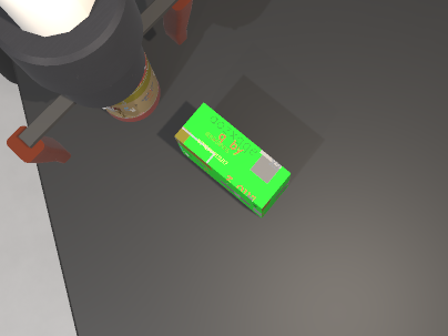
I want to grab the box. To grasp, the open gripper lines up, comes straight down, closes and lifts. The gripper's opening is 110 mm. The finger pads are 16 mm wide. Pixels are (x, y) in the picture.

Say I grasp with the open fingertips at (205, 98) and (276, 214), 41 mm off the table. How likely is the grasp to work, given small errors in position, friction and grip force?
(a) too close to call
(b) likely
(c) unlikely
b
